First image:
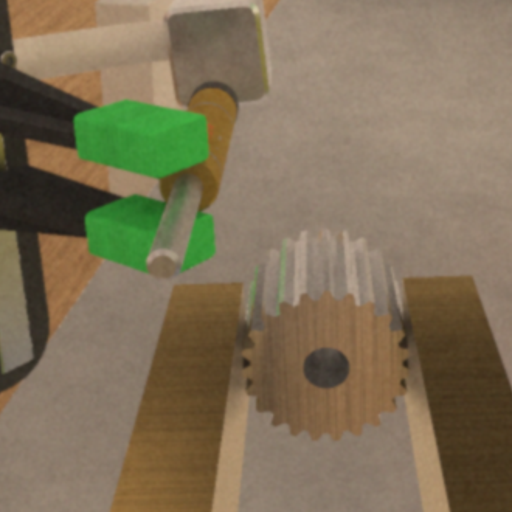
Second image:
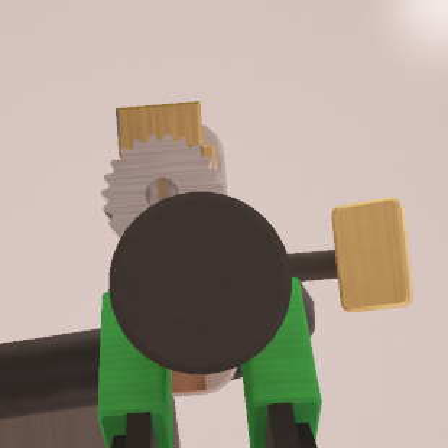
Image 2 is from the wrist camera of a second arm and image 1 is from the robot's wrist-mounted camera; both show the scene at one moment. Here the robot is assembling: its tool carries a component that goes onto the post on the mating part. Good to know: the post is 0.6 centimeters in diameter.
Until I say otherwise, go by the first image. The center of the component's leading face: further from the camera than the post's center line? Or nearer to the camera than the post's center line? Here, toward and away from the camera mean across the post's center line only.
further
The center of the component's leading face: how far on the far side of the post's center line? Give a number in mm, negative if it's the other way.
1.7
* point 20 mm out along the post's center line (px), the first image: (145, 322)
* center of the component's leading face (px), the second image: (162, 194)
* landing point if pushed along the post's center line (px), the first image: (324, 297)
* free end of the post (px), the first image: (163, 267)
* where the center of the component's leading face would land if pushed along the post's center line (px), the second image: (162, 194)
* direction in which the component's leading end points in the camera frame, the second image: [-0.04, 0.01, -1.00]
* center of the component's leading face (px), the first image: (324, 297)
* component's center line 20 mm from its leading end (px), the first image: (326, 355)
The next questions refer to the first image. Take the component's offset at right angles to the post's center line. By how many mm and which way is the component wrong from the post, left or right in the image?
28.0 mm right
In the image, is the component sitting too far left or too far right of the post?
Right
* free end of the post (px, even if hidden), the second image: (202, 320)
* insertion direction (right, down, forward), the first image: [0.00, -0.34, 0.94]
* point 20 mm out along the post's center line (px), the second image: (202, 323)
